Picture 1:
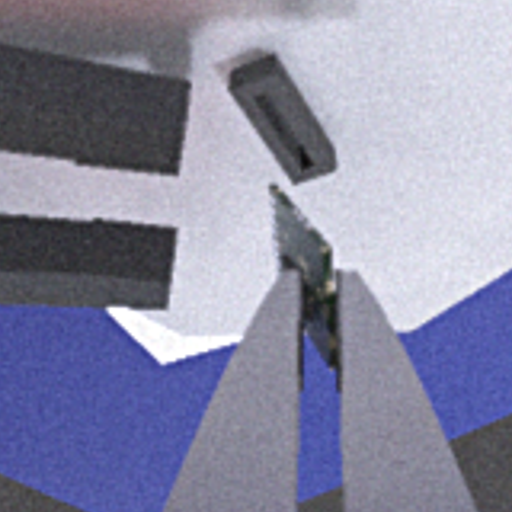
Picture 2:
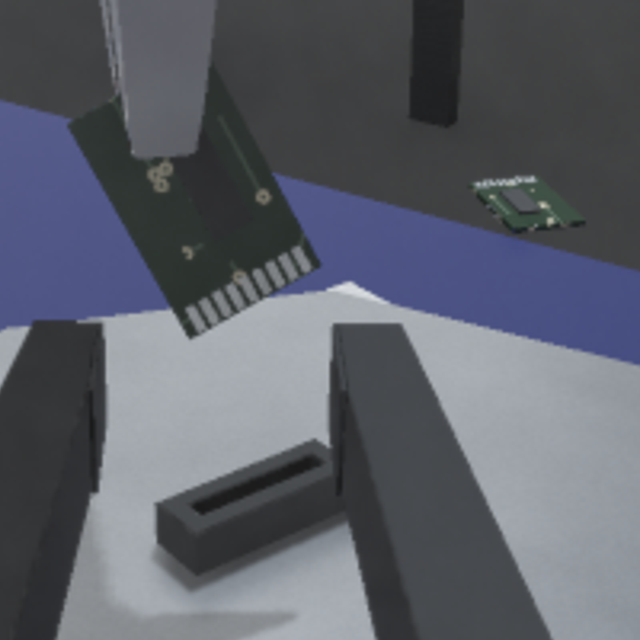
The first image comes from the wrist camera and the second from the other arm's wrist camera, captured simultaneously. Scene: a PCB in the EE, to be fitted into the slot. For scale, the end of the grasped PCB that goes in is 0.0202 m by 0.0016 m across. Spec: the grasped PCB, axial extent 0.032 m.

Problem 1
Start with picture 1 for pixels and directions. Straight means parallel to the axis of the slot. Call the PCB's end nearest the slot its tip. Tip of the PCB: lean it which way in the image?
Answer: Right
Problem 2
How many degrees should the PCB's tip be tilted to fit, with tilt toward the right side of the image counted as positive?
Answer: 15.5°
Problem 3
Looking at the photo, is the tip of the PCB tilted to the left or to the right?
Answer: To the left.
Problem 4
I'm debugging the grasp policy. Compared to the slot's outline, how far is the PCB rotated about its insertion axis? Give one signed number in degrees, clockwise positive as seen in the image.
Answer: 25.4°
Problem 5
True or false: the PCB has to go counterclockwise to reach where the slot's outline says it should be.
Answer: True.
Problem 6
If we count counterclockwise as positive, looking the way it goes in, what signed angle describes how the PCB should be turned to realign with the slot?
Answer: 25.4°
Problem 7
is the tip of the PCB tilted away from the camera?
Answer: yes
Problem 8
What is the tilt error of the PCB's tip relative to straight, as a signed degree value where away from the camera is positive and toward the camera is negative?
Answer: +26.9°
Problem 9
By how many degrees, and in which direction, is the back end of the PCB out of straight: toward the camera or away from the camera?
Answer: 26.9°, toward the camera
